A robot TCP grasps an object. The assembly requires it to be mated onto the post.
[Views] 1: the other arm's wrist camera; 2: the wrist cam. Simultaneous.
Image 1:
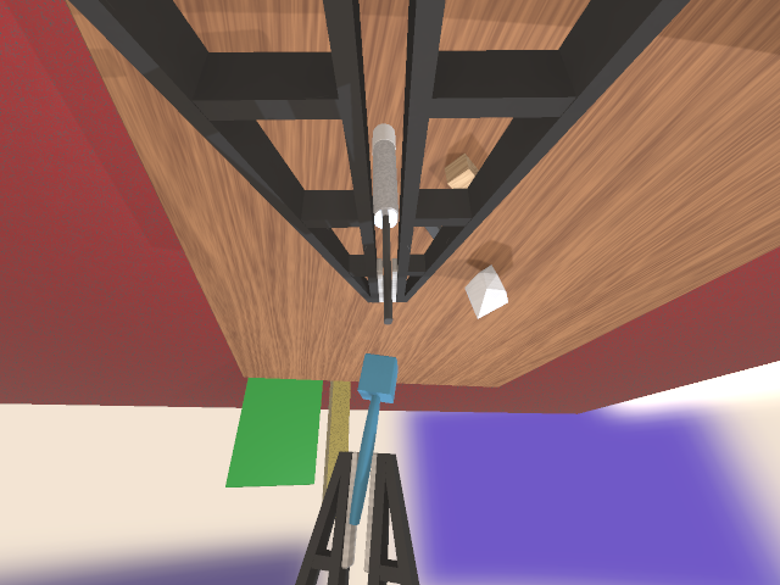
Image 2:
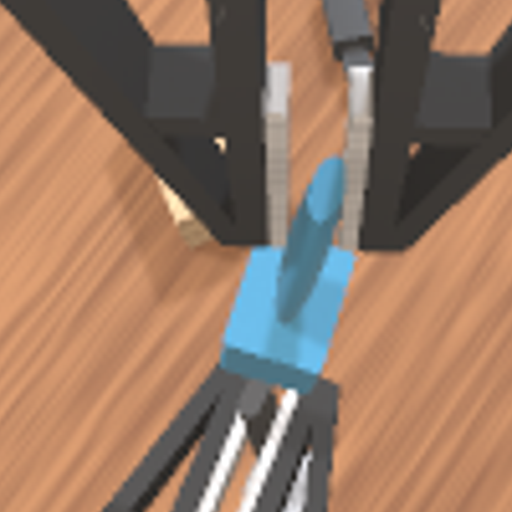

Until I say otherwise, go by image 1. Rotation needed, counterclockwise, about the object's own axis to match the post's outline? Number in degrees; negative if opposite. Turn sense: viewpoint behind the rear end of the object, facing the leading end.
-9

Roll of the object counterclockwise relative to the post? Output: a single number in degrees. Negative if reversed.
9

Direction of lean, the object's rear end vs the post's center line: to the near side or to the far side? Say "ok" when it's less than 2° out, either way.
near side

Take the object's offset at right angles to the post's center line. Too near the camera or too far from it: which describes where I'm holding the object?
Too far from it.

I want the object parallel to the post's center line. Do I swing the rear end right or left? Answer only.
right

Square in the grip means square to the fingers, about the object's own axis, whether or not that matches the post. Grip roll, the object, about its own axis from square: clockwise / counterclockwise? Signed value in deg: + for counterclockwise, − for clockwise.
-15
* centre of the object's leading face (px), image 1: (382, 361)
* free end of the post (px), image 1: (388, 321)
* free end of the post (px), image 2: (254, 394)
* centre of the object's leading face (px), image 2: (280, 325)
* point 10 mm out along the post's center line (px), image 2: (246, 368)
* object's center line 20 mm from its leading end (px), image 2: (297, 276)
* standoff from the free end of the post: 12.5 mm
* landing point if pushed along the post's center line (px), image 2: (288, 361)
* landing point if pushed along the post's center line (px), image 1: (381, 327)
